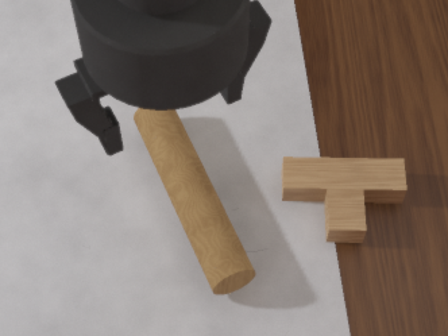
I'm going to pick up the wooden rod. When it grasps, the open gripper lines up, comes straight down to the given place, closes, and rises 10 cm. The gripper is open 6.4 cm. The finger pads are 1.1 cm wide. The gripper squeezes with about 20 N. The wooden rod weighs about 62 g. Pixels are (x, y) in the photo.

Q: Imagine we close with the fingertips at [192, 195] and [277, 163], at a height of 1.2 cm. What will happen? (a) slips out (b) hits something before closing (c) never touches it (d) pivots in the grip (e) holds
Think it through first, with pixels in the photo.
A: Way in: a finger hits the wooden rod at [187, 176].
Answer: b
